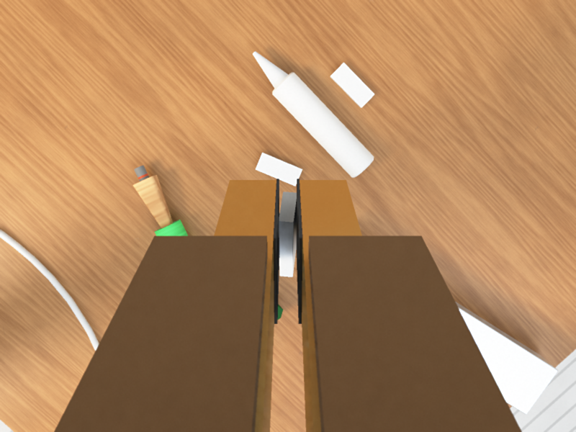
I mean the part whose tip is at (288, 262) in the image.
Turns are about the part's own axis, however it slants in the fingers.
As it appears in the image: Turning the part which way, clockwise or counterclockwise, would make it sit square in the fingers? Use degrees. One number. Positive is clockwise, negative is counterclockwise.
-6
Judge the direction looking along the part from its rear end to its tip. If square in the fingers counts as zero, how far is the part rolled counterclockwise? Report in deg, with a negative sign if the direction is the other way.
-6
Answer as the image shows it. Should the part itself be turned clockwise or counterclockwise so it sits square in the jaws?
counterclockwise
